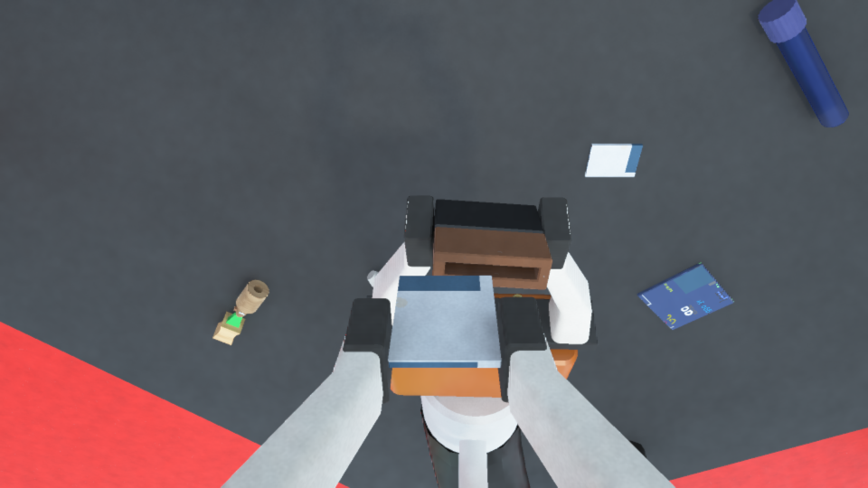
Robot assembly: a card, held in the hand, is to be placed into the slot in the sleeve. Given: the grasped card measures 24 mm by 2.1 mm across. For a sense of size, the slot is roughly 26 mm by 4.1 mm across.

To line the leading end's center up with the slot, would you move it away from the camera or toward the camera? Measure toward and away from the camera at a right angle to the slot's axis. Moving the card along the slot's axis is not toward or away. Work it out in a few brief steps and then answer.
Leading end at (445, 278), slot at (491, 271)
Gap along the axis ≈ 7.3 mm
Pushed straight in, it lands at (445, 262)
Its miss has a component of 11.9 px toward the camera
Scale that way ≈ 3.0 px/mm
Offset = 11.9 / 3.0 = 4.0 mm
=> Away
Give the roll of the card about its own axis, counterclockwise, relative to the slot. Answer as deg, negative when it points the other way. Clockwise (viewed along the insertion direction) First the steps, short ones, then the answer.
Across its leading end, its midline runs from (399, 278) to (491, 278)
Matched to the slot, that would run from (399, 275) to (491, 281)
So it's rolled about 5° counterclockwise
=> 5
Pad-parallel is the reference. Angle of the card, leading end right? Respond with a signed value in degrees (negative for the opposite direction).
1
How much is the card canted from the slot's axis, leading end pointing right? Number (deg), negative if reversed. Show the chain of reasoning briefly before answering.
Leading end at (445, 278)
30 mm back along its center line: (444, 358)
If it were straight, that would be at (445, 359)
The difference has a component of 0.8 px left
At about 4.64 px/mm, that's 0.8 / 4.64 = 0.2 mm
Its back end leans asin(0.2 / 30) = 0° that way
=> 0
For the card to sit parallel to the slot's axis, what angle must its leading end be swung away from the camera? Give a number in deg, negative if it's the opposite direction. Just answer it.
-1
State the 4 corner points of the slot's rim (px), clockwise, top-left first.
(445, 262), (539, 268), (537, 280), (444, 275)
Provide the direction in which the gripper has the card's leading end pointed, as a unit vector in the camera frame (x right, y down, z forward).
[0.01, -0.53, 0.85]
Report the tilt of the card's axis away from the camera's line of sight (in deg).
35°
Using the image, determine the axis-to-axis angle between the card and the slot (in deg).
1°
